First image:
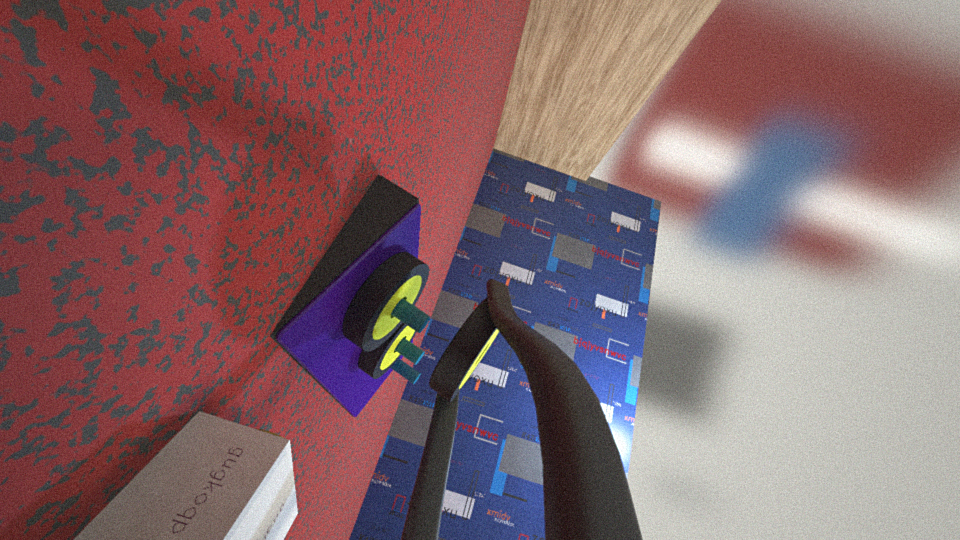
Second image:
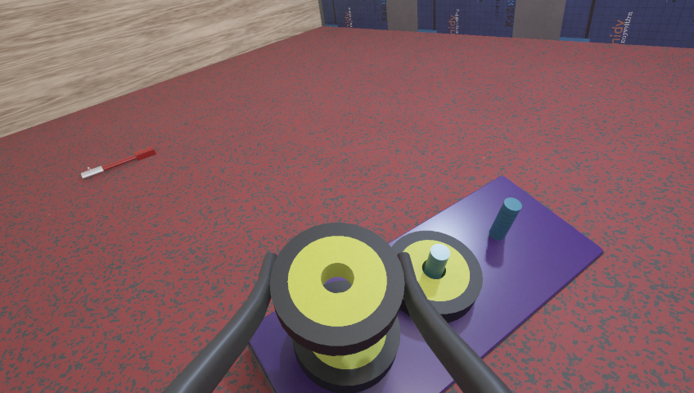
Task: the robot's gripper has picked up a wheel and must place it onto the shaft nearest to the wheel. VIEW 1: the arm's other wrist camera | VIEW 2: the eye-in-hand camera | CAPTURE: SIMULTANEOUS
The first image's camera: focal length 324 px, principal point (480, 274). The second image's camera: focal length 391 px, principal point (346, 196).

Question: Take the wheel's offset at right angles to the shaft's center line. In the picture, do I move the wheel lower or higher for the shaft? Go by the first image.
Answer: Move it lower in the picture.
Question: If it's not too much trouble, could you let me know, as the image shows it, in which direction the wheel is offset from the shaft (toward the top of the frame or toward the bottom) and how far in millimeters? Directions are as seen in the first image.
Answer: Toward the top of the frame, 3.9 mm
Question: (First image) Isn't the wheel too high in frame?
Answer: Yes
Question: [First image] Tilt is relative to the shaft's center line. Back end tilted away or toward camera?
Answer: toward
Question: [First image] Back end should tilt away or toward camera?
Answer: away
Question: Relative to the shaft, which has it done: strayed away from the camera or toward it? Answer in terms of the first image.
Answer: toward
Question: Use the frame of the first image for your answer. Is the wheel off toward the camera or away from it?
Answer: toward
